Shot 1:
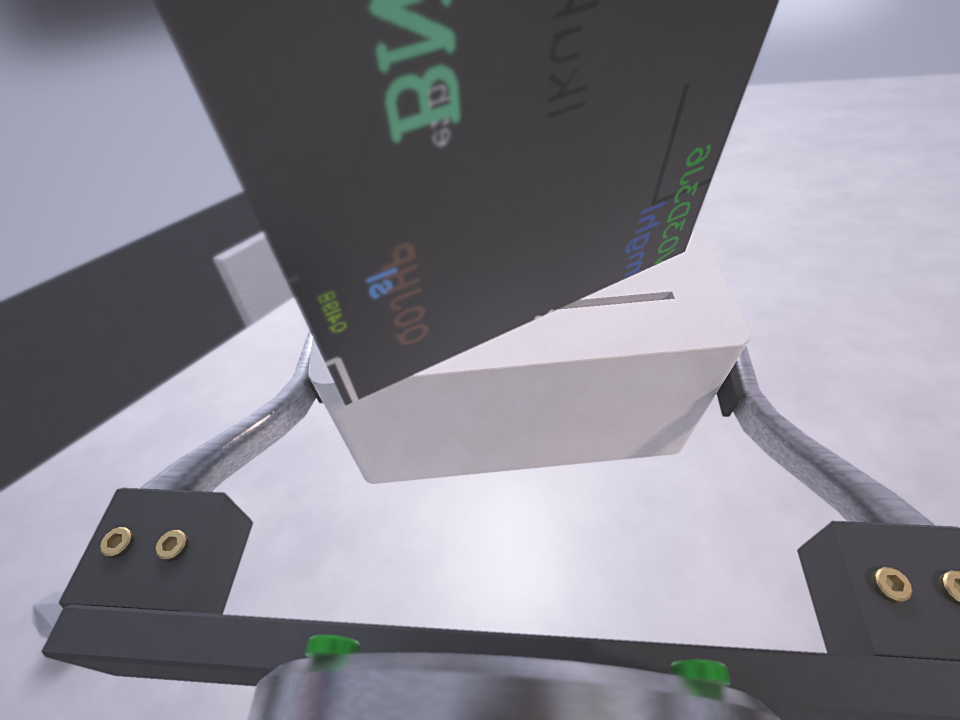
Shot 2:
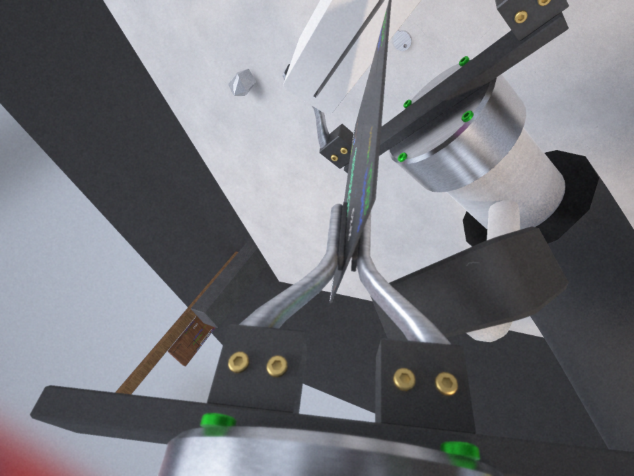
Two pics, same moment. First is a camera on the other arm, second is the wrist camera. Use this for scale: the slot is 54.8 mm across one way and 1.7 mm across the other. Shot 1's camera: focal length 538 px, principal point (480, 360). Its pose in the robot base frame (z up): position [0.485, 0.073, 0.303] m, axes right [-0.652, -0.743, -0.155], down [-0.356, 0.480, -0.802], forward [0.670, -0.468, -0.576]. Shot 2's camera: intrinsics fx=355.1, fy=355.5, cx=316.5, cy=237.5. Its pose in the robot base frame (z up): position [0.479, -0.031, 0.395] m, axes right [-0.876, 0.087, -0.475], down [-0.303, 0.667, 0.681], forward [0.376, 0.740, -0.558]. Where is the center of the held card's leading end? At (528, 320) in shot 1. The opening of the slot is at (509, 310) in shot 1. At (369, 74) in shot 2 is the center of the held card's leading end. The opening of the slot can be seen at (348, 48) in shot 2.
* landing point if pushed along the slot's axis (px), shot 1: (526, 361)
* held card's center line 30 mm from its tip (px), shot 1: (541, 114)
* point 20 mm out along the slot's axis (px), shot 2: (342, 77)
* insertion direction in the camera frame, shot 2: [0.15, -0.82, 0.54]
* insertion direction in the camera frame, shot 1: [0.04, 0.58, 0.82]
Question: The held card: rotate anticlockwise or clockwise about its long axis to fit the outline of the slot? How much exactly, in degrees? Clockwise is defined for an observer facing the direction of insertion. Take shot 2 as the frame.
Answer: clockwise, 23°
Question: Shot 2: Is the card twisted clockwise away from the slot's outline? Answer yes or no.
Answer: No
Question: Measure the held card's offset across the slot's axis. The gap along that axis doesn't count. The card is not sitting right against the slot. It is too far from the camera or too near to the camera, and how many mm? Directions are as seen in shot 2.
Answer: Too far from the camera, by 4 mm.
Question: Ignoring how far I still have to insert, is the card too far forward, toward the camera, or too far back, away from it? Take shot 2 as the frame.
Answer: It's too far back.
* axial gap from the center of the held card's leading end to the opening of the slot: 10 mm
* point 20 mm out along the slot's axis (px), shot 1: (510, 213)
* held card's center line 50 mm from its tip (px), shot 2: (358, 165)
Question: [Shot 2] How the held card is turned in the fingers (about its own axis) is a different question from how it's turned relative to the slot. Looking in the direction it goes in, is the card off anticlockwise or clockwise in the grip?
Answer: clockwise
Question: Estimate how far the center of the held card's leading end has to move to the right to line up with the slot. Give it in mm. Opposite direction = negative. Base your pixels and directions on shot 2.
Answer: -10
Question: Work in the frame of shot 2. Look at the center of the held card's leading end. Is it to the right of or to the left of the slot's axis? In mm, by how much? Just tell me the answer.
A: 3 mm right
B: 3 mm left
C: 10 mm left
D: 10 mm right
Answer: D
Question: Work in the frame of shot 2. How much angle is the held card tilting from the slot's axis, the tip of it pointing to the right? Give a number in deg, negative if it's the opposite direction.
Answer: 0
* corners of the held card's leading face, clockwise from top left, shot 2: (387, 3), (390, 4), (356, 126), (354, 126)
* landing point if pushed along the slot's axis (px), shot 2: (371, 60)
